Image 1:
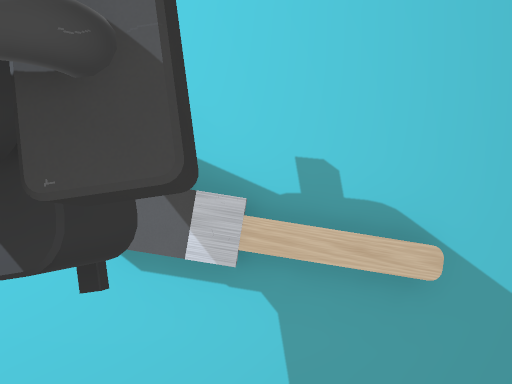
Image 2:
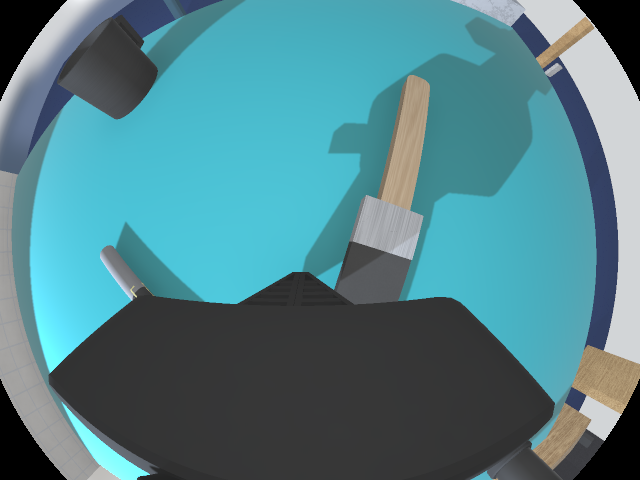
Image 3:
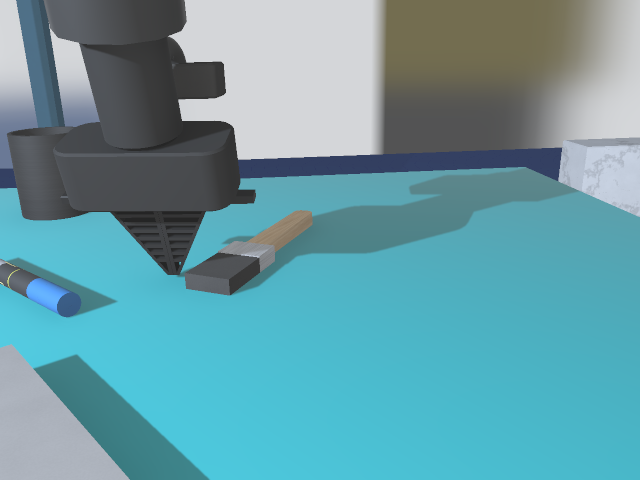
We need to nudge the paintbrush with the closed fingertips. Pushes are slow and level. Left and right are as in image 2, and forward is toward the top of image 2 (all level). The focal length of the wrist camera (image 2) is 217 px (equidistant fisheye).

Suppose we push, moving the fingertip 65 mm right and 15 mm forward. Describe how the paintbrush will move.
It slides, and turns counterclockwise by about 30° (seen from above).
